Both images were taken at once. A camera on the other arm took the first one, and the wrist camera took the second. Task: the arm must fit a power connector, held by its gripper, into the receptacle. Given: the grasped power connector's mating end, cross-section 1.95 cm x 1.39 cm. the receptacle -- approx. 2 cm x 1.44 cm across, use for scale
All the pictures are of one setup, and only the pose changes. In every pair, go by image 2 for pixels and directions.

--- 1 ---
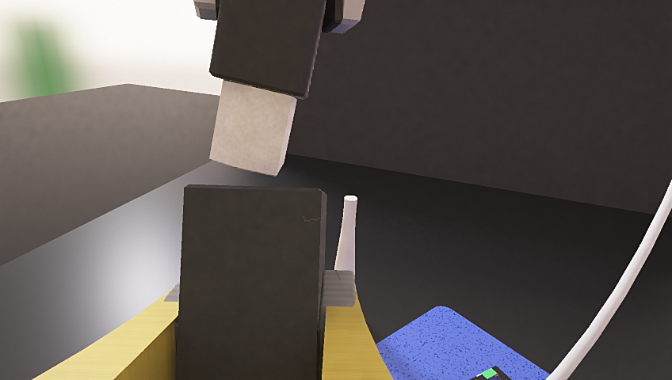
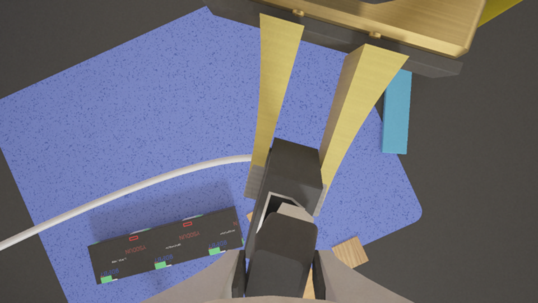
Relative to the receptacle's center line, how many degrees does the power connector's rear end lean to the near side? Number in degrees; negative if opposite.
14
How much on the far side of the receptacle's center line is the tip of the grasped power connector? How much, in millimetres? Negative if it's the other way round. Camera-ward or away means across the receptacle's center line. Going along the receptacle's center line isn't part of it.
0.8
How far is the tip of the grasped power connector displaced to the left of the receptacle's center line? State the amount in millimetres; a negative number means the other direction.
-5.5
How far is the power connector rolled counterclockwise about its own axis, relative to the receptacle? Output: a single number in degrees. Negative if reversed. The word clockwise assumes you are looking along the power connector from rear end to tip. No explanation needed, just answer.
5
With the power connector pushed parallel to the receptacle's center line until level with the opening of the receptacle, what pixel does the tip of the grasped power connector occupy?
(293, 220)

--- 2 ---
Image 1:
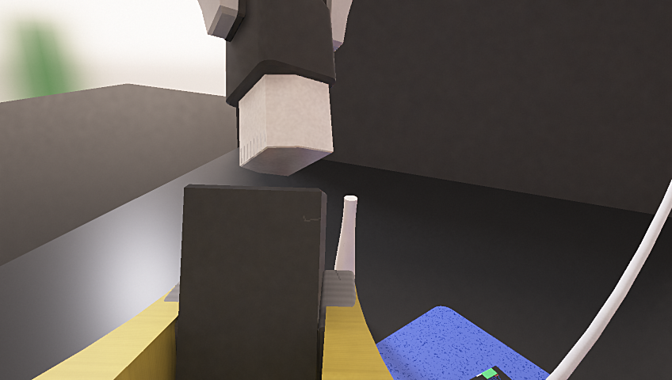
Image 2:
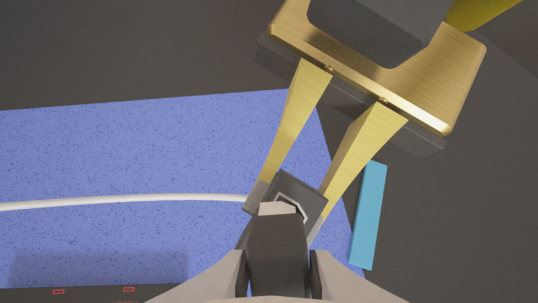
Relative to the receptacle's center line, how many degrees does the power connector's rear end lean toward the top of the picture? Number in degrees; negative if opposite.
-13
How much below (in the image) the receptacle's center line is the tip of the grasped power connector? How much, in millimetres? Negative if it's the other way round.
-1.3
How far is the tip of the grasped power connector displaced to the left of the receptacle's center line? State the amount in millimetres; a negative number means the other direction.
1.2
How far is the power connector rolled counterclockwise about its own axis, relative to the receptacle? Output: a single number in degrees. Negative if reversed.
36
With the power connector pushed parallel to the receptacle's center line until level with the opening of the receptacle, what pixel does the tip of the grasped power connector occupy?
(279, 220)
